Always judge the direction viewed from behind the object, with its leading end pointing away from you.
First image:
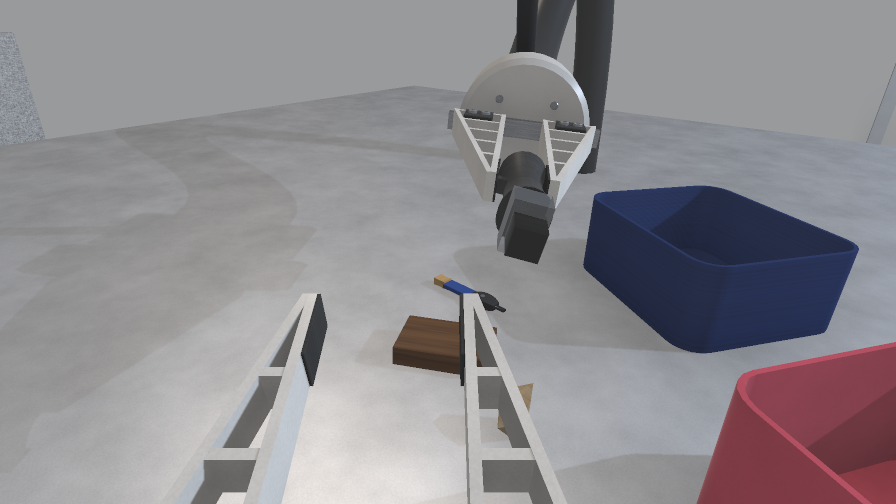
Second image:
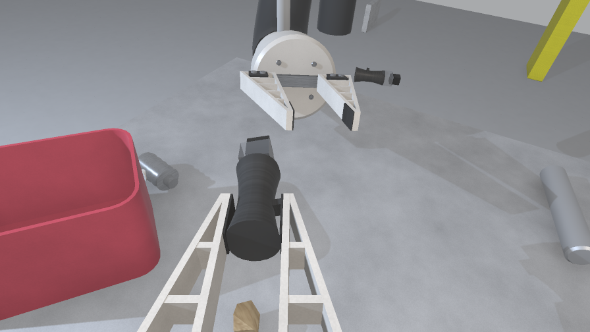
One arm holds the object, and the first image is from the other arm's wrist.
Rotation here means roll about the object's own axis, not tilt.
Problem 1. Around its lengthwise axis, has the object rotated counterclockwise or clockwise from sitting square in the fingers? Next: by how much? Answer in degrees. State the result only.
Counterclockwise, 9°
